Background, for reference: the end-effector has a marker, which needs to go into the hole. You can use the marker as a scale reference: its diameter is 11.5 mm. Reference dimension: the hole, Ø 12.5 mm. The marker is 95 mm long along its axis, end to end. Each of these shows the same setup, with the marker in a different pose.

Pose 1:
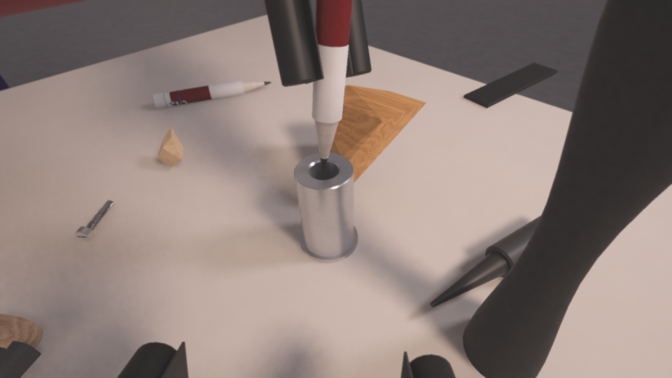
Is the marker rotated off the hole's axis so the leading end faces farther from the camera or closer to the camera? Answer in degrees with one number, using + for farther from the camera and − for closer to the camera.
-5

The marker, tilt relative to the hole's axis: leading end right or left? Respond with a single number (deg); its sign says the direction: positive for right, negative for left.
-7

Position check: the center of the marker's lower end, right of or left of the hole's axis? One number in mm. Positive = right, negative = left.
-0.1
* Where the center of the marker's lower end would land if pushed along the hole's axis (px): (323, 169)

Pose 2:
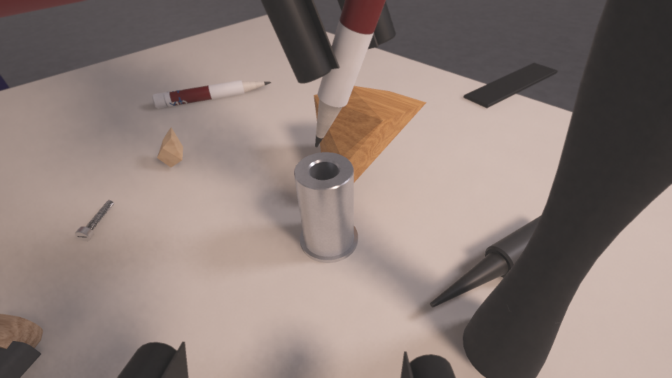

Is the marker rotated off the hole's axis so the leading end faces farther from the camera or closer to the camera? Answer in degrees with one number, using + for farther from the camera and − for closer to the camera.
6

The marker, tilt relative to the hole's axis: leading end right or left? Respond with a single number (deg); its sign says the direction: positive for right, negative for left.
-18

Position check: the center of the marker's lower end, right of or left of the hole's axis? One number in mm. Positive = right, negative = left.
-2.3
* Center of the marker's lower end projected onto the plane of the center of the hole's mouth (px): (317, 163)

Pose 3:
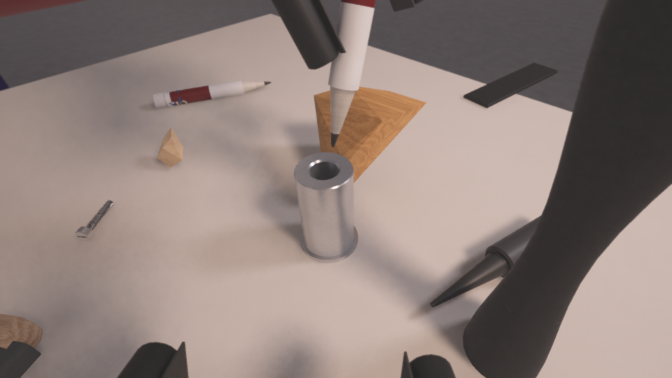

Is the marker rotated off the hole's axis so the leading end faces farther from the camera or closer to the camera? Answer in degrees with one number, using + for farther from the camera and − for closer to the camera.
-14

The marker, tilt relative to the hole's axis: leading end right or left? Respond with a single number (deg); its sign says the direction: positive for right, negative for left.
-12

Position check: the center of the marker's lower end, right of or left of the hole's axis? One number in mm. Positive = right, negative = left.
4.3
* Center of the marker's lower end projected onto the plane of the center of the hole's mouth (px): (333, 169)

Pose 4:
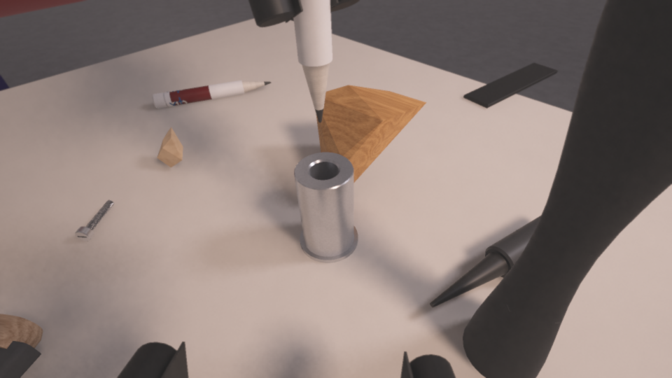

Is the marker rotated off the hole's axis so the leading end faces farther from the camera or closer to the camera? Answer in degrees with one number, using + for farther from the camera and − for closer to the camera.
0

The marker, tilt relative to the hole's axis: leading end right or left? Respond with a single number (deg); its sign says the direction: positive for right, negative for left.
0

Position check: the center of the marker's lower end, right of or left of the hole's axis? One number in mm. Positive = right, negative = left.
0.0
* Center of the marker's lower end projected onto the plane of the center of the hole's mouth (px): (323, 169)

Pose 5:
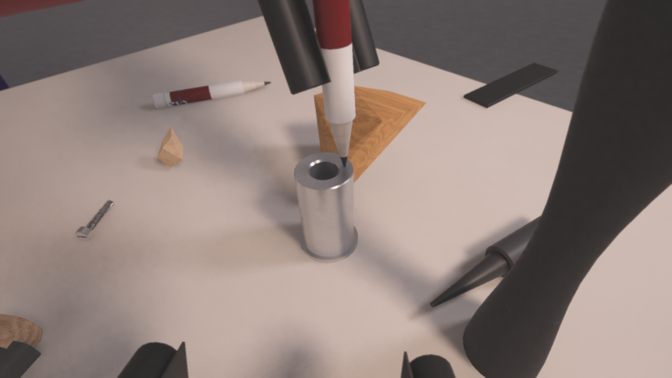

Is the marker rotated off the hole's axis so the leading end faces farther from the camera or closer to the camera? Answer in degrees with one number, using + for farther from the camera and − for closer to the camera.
-2

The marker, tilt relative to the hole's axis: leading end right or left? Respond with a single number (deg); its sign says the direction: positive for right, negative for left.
2

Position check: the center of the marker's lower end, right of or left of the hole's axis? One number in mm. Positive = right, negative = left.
8.8
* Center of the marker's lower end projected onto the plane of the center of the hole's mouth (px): (344, 166)

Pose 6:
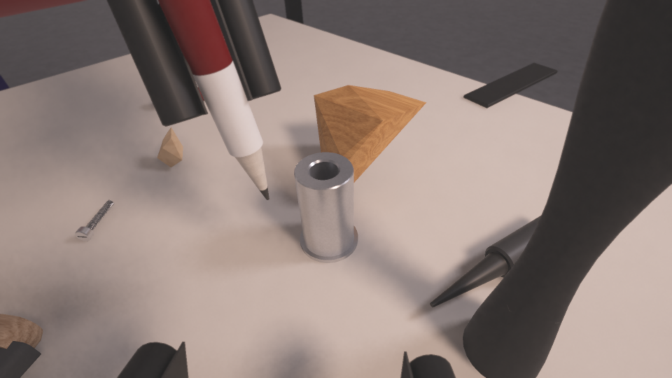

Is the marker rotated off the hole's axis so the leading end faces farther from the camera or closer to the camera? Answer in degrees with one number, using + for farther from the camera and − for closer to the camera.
-2

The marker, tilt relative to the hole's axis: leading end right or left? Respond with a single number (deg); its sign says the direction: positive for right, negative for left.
8

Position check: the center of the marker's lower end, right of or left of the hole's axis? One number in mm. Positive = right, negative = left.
-23.3
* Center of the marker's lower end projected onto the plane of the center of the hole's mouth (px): (269, 207)

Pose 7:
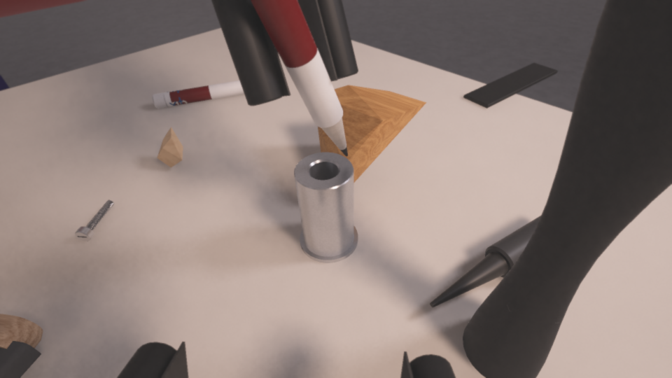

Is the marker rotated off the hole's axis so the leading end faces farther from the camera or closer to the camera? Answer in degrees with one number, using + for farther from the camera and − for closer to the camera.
13

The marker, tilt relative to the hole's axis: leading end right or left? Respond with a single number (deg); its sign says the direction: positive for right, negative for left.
16

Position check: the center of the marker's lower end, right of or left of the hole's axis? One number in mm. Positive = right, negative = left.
10.0
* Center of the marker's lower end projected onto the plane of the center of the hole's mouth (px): (346, 162)

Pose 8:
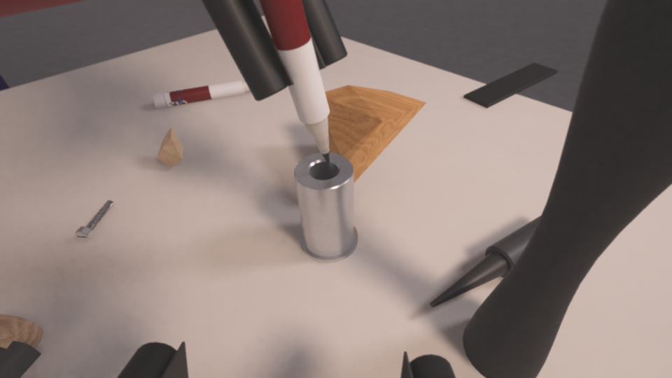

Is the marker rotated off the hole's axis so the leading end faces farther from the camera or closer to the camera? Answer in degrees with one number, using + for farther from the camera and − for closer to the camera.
4

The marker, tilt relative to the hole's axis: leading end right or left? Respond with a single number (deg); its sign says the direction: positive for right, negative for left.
10

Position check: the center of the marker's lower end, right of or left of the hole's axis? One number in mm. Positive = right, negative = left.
2.1
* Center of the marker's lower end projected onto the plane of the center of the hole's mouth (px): (328, 171)
